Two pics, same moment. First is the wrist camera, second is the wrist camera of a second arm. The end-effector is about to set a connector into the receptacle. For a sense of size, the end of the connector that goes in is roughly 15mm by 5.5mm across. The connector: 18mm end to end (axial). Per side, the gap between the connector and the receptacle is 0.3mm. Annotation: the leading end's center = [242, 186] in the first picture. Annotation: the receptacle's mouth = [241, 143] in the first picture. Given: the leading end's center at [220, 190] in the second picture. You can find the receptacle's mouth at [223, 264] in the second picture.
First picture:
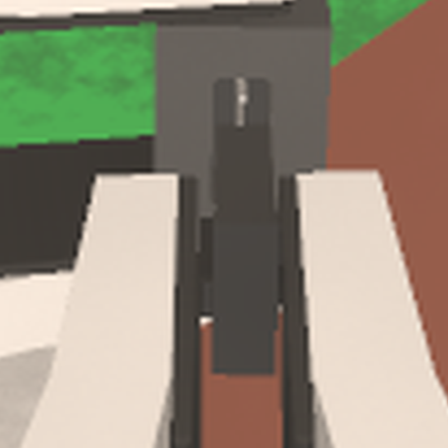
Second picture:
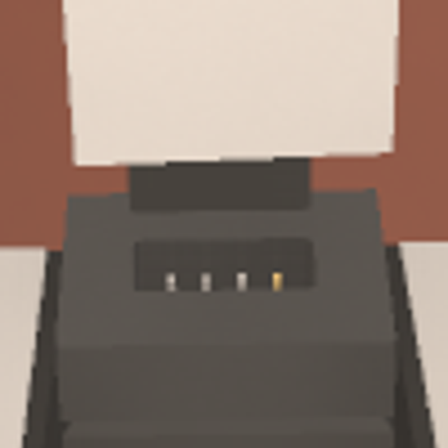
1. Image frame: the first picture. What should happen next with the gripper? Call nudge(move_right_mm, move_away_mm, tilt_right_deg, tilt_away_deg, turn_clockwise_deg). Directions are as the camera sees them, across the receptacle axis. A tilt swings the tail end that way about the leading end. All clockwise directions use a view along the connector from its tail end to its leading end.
nudge(0.0, 0.1, 0, 0, 0)
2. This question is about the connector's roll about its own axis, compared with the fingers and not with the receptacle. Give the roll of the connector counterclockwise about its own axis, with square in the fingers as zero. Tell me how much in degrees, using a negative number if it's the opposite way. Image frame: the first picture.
-2.1
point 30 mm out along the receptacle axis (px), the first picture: [245, 327]
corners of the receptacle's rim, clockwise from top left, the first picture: [213, 78], [271, 79], [267, 207], [211, 206]
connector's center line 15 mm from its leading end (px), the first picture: [244, 278]
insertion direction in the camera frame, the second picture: [0.03, 0.89, 0.46]
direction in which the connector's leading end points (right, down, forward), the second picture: [0.03, 0.89, 0.46]
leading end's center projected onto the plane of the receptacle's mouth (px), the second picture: [221, 264]
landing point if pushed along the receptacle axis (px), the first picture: [241, 142]
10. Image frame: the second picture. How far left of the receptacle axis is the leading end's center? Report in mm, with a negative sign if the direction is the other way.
+0.1
